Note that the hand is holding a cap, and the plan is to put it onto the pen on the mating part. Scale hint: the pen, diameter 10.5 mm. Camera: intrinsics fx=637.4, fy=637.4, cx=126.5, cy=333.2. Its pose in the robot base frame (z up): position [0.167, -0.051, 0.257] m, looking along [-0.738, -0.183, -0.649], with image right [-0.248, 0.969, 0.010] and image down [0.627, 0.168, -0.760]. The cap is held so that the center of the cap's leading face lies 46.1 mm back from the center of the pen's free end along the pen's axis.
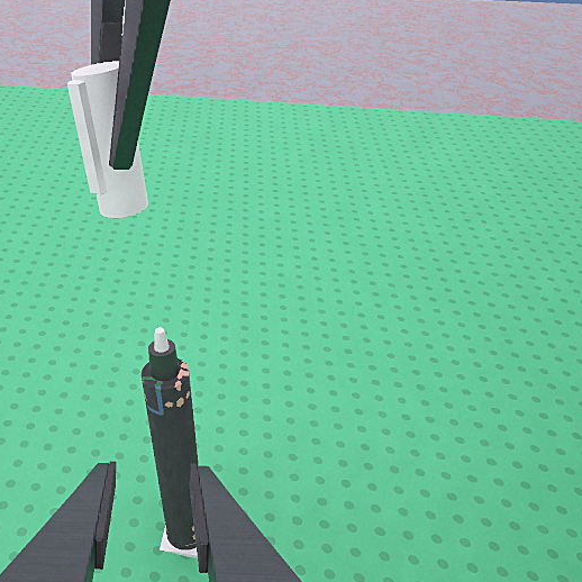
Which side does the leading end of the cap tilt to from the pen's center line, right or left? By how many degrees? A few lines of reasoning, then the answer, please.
Leading end at (124, 208)
30 mm back along its center line: (104, 105)
If it were straight, that would be at (108, 107)
The difference has a component of 3.7 px left
At about 3.72 px/mm, that's 3.7 / 3.72 = 1.0 mm
Its back end leans asin(1.0 / 30) = 2° that way, so its leading end points right
=> 2° right

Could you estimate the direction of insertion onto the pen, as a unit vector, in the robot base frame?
[0.00, 0.15, -0.99]

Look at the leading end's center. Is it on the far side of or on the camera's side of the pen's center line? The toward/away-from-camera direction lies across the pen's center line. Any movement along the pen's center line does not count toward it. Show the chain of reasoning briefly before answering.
Leading end at (124, 208), pen at (159, 330)
Gap along the axis ≈ 46.1 mm
Pushed straight on, it lands at (142, 330)
Its miss has a component of 2.6 px away from the camera
Scale that way ≈ 1.81 px/mm
Offset = 2.6 / 1.81 = 1.4 mm
=> far side

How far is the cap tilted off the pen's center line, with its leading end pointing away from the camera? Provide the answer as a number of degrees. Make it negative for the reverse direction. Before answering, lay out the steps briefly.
If it were straight, the cap would be seen about 63° from end-on
It's seen about 69° from end-on
Its back end leans 69 - 63 = 6° away from the camera, so its leading end points towards the camera
=> -6

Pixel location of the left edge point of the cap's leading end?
(100, 212)

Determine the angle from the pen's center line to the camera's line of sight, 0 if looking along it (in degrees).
52

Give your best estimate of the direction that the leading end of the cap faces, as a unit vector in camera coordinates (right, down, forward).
[0.17, 0.83, 0.53]

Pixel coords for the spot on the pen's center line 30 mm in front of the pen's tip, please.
(149, 254)
